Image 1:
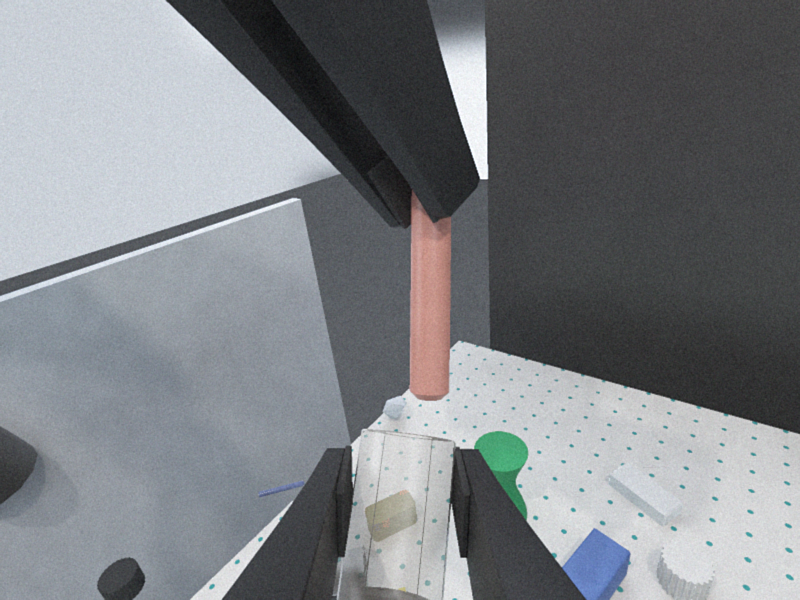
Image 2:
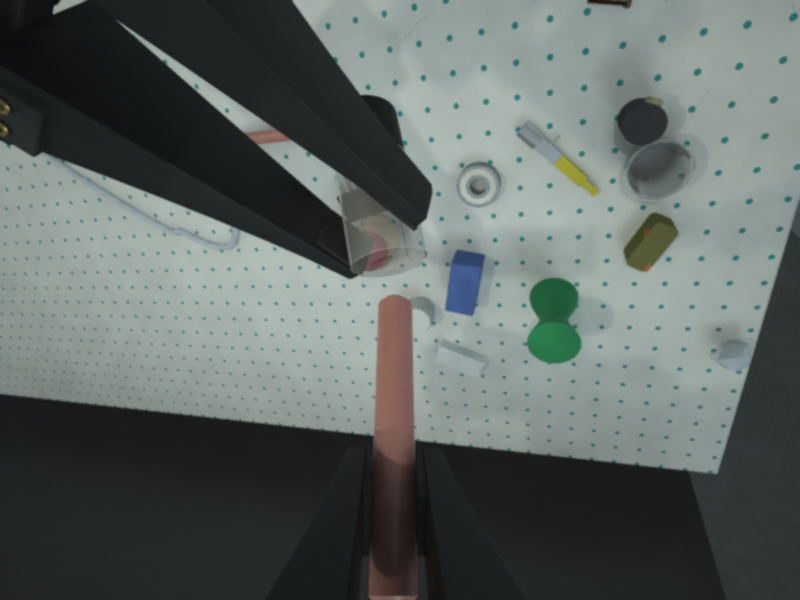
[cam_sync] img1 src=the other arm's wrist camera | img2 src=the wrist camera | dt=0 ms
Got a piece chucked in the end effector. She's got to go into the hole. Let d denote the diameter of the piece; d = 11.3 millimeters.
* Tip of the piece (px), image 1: (429, 398)
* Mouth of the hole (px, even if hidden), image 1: (408, 435)
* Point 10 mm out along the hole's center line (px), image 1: (412, 398)
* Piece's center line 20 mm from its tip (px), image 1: (430, 328)
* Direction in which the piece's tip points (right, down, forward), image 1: [-0.01, 1.00, -0.01]
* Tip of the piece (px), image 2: (395, 300)
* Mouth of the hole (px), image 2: (389, 263)
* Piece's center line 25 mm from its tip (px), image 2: (394, 369)
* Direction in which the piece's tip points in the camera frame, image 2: [0.00, -0.83, 0.56]
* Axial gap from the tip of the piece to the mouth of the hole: 11 mm
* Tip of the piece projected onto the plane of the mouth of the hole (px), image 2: (389, 270)
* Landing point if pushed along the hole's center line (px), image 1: (425, 438)
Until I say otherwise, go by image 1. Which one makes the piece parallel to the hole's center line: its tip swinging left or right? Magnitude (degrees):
6° left
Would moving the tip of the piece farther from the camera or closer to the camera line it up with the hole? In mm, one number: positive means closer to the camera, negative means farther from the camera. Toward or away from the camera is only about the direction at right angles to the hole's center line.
+4
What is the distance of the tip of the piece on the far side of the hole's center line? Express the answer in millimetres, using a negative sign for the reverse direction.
+4
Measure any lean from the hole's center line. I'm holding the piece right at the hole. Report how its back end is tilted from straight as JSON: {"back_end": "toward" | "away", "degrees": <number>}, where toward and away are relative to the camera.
{"back_end": "toward", "degrees": 20}
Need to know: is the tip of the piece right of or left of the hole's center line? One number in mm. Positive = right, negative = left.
+5
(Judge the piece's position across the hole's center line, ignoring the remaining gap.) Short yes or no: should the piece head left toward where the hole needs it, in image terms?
Yes
